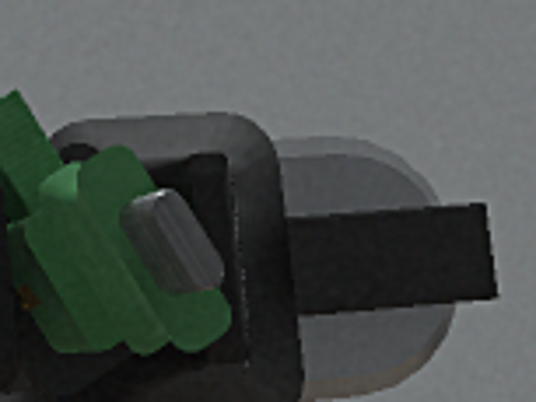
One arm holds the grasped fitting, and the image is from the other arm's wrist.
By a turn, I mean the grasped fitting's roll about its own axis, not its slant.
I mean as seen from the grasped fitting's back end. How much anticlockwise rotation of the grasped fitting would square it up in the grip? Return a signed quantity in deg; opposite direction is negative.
27.3
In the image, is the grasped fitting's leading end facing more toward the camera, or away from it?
toward
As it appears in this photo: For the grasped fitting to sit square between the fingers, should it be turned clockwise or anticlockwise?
clockwise
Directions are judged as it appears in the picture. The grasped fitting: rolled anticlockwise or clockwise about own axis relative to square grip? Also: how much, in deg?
27.3° anticlockwise
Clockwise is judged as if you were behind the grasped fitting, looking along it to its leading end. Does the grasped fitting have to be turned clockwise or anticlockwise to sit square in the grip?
anticlockwise
